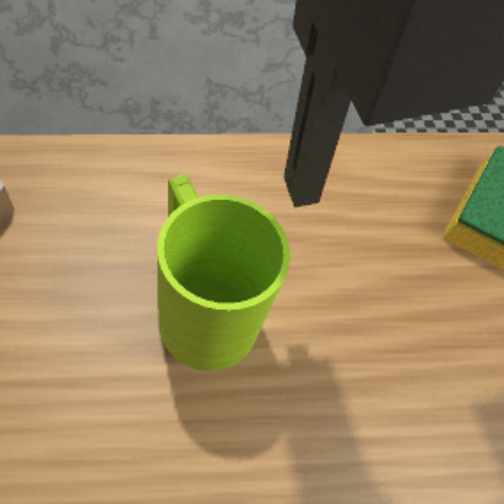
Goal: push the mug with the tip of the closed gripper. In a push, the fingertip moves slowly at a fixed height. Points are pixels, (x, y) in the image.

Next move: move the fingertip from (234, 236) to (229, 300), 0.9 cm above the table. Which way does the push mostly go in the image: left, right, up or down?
down

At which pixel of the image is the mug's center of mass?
(209, 285)

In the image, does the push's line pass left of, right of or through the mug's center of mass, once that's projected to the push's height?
Right of it

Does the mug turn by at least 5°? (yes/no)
yes
